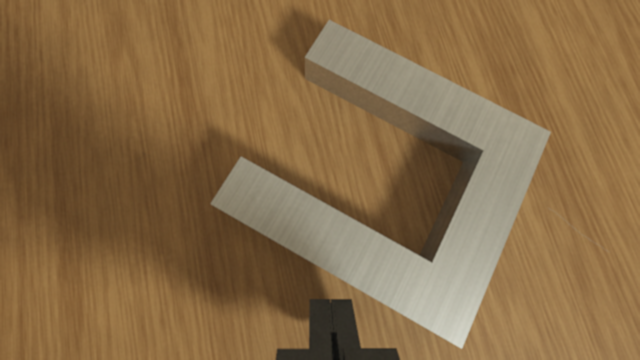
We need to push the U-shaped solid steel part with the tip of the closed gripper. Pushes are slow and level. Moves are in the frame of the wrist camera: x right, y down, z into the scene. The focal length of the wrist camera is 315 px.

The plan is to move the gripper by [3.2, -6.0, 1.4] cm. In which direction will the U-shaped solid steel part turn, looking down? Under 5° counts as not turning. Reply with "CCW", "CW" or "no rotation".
no rotation

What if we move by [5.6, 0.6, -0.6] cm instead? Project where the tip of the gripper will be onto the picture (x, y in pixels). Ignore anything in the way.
[457, 338]
